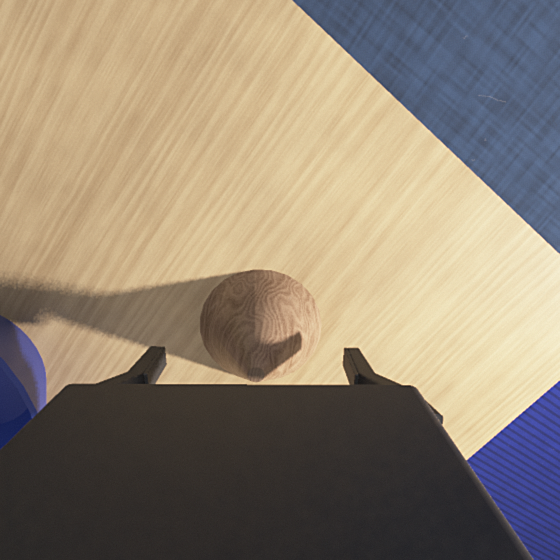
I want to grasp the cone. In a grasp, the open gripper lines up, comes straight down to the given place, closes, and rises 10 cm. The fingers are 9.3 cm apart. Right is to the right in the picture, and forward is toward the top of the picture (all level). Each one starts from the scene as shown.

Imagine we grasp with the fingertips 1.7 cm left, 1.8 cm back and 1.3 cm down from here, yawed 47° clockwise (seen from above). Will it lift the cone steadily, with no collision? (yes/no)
no

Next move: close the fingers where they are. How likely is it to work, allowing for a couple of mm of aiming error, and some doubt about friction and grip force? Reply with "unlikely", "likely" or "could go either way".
could go either way
